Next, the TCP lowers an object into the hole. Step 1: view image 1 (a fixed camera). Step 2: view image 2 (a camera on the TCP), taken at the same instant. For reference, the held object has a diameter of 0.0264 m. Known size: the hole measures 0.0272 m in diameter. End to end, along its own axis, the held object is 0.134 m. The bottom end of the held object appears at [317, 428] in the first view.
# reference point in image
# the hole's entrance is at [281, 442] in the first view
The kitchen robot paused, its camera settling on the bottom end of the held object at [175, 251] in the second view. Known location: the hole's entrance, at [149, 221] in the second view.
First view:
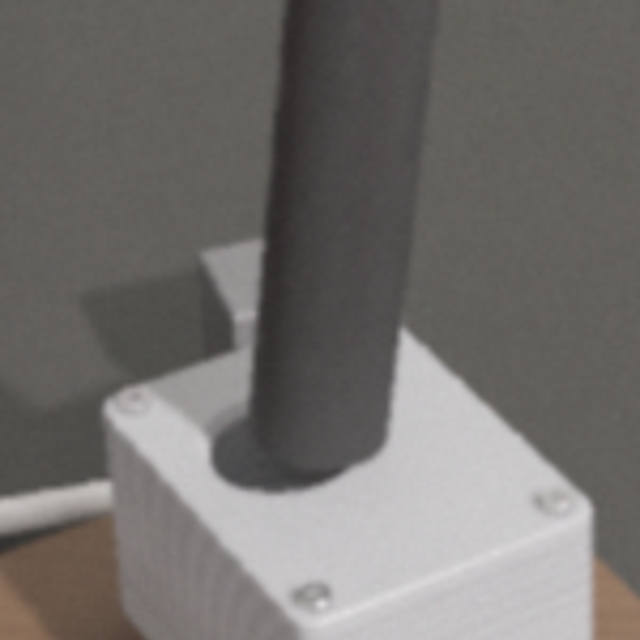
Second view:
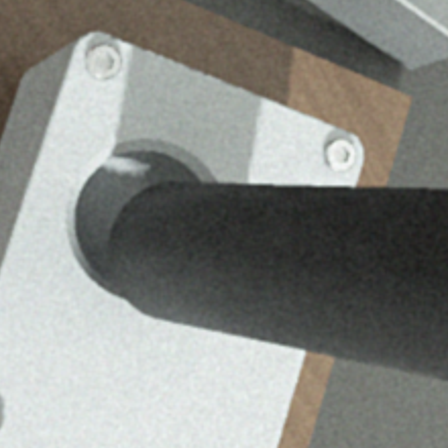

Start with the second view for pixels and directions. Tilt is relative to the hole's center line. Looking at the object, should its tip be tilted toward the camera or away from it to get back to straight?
away

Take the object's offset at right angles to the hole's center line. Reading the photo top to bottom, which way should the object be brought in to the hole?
Toward the top

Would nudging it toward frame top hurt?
No

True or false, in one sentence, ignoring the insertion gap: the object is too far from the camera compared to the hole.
True, it is too far from the camera.

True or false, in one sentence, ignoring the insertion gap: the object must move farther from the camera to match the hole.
False, it must not move farther from the camera.

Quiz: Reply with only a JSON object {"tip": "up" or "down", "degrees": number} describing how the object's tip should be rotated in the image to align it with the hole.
{"tip": "down", "degrees": 5}

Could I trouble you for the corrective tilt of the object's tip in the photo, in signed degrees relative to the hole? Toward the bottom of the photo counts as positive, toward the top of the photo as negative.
+5°

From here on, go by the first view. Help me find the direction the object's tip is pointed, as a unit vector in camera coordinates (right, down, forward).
[-0.09, 0.85, 0.52]

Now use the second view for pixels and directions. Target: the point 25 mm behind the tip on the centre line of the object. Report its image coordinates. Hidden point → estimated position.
[231, 258]

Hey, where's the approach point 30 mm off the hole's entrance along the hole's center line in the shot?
[197, 212]

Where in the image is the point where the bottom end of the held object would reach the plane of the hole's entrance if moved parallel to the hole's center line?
[169, 252]

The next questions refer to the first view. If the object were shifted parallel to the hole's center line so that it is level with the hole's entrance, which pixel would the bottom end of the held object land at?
[318, 444]

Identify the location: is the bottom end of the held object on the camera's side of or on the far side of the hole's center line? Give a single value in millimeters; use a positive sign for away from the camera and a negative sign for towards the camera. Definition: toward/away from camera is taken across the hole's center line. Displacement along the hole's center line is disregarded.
-1.3

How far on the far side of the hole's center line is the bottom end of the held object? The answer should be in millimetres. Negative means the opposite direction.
-1.3
